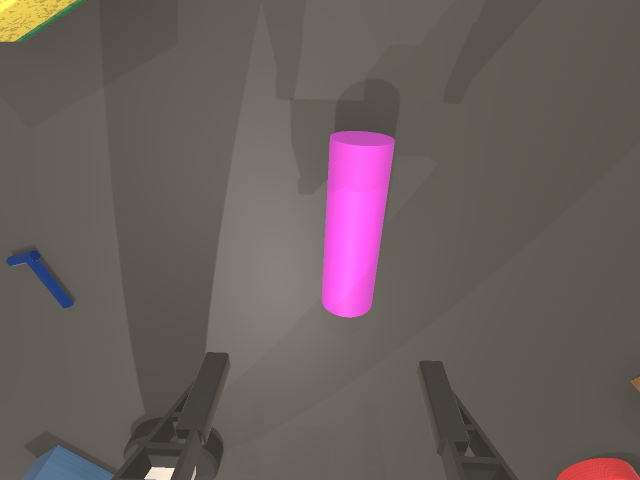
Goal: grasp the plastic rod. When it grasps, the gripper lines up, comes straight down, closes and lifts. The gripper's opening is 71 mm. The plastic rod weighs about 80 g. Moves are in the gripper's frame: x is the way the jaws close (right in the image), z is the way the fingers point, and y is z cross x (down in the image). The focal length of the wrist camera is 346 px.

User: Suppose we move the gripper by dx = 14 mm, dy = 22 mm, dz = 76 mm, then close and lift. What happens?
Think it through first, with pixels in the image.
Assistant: Open fingertips: (290, 287) and (408, 291)
Their height above the table: 29 mm
Way in: clear.
The fingers overlap it by 4 mm from their tips.
They meet a corner or a slope.
That's too steep for friction to hold.
Answer: It slips out of the fingers as they lift.
